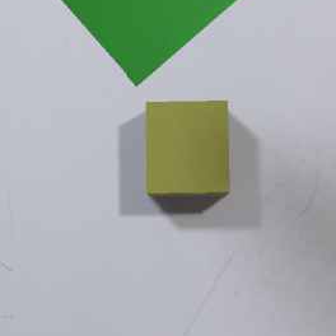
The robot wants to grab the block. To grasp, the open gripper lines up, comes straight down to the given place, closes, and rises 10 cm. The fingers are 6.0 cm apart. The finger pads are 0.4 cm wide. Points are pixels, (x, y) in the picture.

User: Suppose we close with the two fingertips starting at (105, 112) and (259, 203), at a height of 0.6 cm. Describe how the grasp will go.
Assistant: It's held firmly, and lifts cleanly.
